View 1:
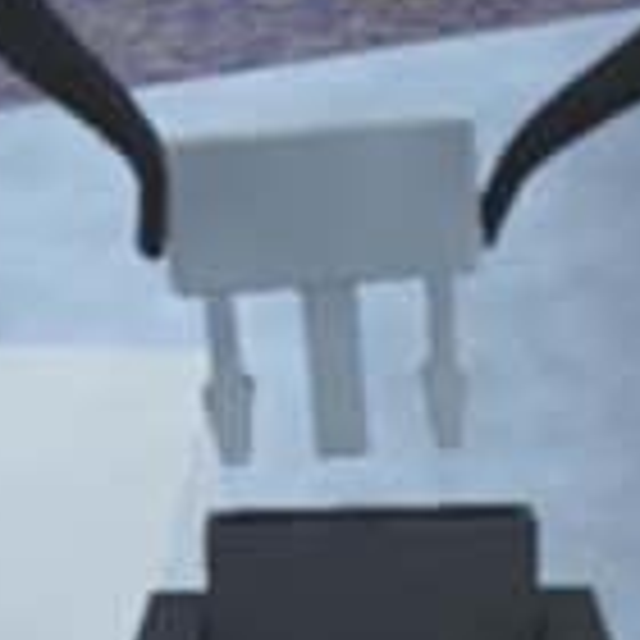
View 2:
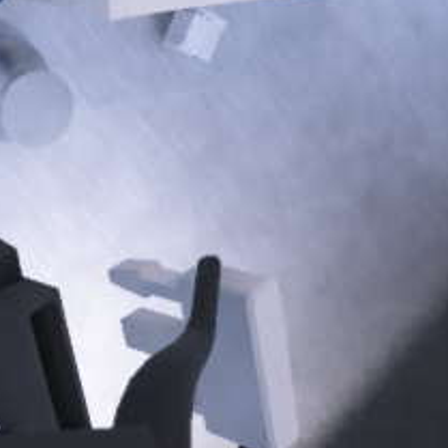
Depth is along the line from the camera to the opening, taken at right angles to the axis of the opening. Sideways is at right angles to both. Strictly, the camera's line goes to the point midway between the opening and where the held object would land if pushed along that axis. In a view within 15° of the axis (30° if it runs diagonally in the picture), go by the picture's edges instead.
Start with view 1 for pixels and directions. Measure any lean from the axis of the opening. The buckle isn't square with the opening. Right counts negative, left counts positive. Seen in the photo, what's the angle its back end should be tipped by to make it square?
-3.8°
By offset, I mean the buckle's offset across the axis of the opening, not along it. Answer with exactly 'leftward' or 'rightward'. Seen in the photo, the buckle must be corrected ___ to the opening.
rightward
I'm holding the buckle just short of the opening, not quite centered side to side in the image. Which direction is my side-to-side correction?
Rightward.
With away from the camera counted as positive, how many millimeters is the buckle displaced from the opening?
20.9 mm
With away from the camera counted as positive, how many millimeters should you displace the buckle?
-20.9 mm
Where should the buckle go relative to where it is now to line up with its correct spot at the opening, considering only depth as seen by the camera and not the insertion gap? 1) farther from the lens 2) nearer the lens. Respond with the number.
2
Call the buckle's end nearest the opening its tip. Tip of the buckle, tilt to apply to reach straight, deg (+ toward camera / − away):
5.1°
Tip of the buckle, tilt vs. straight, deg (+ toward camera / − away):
-5.1°
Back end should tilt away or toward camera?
away
